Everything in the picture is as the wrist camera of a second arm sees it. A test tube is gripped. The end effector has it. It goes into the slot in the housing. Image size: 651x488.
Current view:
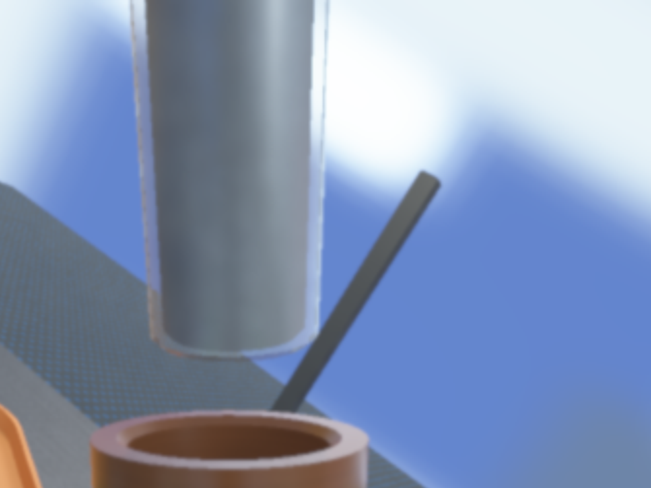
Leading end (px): (234, 338)
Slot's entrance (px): (228, 434)
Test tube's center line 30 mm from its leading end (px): (230, 70)
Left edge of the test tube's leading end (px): (159, 340)
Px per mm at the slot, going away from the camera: 1.7
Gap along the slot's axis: 11 mm
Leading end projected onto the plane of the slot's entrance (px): (233, 422)
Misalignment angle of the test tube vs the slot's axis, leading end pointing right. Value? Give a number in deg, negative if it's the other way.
+1
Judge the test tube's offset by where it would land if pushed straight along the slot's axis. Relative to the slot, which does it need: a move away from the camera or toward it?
toward
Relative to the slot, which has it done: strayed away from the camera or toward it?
away
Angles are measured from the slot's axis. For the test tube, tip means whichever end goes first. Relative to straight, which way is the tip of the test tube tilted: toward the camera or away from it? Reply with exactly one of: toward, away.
away
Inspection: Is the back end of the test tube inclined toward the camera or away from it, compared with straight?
The back end is inclined 11° toward the camera.
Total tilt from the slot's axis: 11°
